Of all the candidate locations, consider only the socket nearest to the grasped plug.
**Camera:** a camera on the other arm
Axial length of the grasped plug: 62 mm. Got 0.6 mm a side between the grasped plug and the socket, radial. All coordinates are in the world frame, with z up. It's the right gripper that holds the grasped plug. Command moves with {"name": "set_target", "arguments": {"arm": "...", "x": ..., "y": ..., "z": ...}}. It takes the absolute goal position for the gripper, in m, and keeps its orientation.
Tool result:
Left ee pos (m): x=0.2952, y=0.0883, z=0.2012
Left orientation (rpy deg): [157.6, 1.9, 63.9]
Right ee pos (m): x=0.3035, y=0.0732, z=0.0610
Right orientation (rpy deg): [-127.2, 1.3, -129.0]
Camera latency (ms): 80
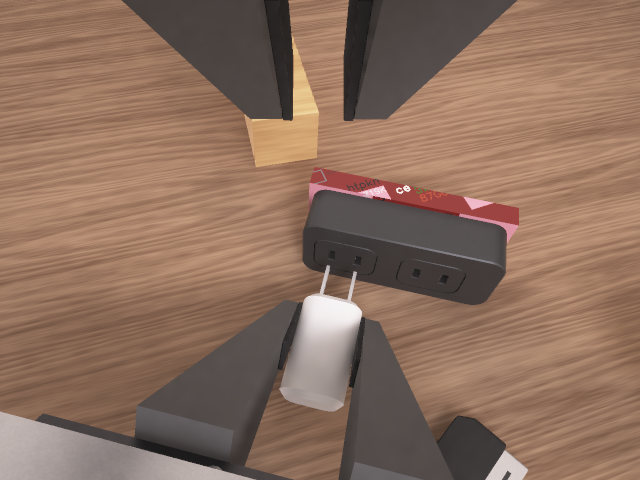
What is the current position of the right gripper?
x=0.3035, y=0.0732, z=0.0610

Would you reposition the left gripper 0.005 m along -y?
{"name": "set_target", "arguments": {"arm": "left", "x": 0.2952, "y": 0.0833, "z": 0.2012}}
